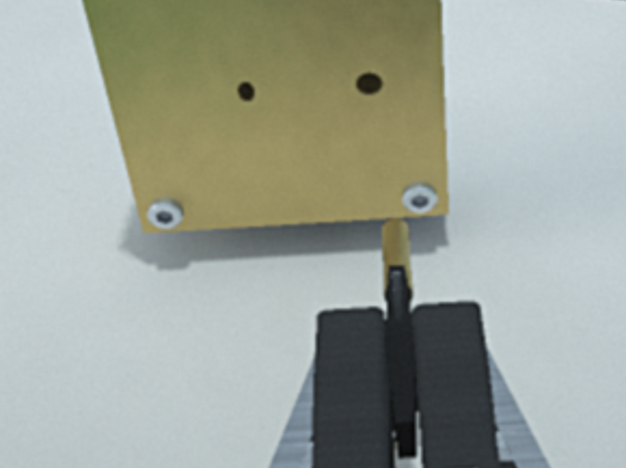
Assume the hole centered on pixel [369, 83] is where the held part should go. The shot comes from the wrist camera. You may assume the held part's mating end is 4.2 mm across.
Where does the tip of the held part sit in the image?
[395, 229]

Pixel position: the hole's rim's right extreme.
[382, 83]

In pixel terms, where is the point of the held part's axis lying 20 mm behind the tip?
[399, 319]

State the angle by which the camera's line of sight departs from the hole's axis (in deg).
35.1 deg

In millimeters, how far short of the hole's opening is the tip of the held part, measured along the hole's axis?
25 mm

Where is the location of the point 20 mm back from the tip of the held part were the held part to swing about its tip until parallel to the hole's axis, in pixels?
[400, 336]

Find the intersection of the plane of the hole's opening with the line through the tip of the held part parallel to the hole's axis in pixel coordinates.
[390, 127]

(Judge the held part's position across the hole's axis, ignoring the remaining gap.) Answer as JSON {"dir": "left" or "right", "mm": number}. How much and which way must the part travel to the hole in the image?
{"dir": "left", "mm": 4}

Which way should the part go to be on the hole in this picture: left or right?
left

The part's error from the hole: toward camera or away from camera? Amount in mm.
Away from camera, 10 mm.

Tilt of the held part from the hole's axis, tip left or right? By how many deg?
left, 0.1 deg

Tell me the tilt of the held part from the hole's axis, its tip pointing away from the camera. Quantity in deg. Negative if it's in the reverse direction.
+8.8

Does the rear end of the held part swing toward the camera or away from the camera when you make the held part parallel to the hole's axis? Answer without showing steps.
away
